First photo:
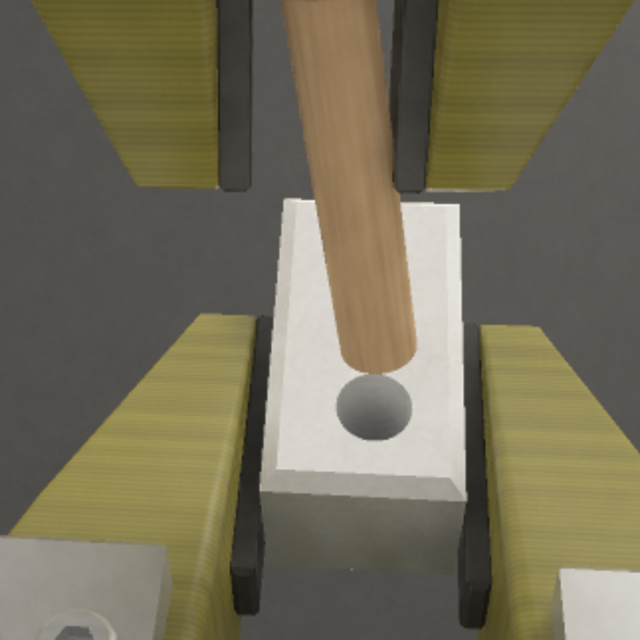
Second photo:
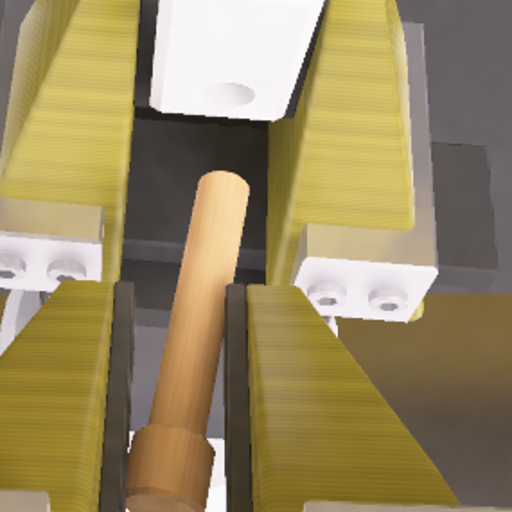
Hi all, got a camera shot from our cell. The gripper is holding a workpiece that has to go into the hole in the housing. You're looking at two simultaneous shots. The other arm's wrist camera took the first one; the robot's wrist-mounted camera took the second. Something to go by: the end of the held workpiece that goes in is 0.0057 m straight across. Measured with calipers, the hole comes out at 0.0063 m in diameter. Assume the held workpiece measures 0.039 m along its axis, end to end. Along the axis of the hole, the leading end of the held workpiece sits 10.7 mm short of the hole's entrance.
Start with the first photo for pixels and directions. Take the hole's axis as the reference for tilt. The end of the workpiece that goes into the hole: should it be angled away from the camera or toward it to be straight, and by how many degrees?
Away from the camera, 13.8°

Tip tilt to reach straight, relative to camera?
13.8° away from the camera.

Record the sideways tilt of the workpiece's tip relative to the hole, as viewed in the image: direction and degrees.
Right, 7.8°

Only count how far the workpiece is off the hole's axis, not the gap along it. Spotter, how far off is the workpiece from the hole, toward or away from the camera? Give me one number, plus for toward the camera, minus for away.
+1 mm

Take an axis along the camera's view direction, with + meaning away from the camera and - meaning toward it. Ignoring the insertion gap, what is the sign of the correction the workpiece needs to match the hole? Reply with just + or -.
+
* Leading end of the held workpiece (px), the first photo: x=379, y=350
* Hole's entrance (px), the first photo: x=374, y=406
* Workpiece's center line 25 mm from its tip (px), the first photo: x=338, y=65
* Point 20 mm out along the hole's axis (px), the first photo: x=380, y=264
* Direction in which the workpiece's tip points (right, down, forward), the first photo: [0.16, 0.79, 0.60]
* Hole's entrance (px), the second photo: x=228, y=94
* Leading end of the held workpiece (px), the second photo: x=224, y=184
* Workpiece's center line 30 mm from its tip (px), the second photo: x=177, y=426
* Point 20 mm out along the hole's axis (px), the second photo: x=219, y=259
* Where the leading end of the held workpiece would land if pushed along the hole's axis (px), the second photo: x=228, y=99
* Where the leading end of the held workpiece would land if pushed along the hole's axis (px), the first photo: x=376, y=420

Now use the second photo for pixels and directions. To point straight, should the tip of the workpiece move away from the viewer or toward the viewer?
toward

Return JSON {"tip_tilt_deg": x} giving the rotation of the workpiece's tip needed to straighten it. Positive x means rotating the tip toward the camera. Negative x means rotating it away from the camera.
{"tip_tilt_deg": 14.5}
